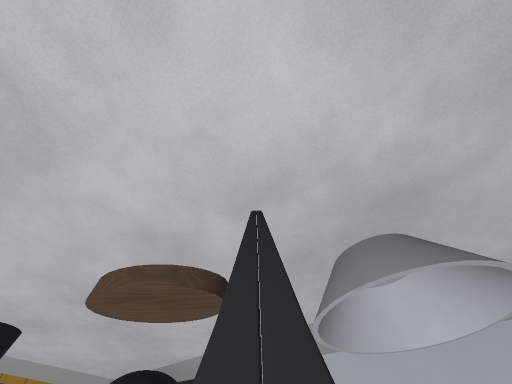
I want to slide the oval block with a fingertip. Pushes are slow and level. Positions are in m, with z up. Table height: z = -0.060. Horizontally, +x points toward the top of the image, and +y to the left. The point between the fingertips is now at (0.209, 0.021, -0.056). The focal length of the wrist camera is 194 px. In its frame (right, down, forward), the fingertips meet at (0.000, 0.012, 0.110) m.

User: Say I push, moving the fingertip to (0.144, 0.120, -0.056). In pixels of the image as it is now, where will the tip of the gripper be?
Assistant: (124, 281)

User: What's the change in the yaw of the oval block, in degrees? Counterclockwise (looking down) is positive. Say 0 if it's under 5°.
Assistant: 19
